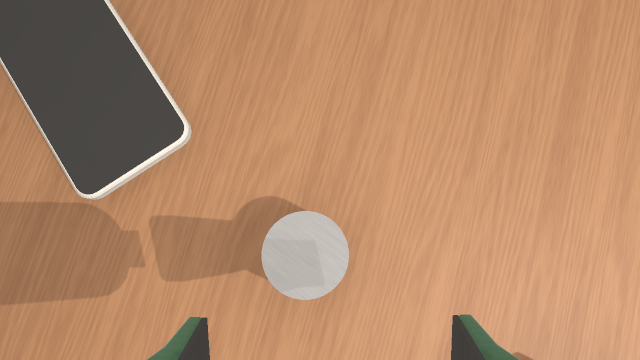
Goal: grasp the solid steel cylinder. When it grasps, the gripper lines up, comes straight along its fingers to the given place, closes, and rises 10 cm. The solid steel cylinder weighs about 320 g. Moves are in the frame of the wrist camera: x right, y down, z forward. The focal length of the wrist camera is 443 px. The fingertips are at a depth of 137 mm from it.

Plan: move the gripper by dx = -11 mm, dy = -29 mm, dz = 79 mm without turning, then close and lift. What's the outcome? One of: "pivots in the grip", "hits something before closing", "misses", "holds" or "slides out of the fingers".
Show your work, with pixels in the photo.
Open fingertips: (227, 225) and (380, 223)
Their height above the table: 26 mm
Way in: clear.
The fingers overlap it by 8 mm from their tips.
Width at the pads: 39 mm
Once gripped, the pads press on it about 10° from head-on.
Weight: about 320 g
Center of mass: (306, 254)
The pads can hold that.
Answer: holds

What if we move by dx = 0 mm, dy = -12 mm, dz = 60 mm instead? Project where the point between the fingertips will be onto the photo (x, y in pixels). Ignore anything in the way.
(326, 266)

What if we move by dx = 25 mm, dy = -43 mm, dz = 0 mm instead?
(411, 204)
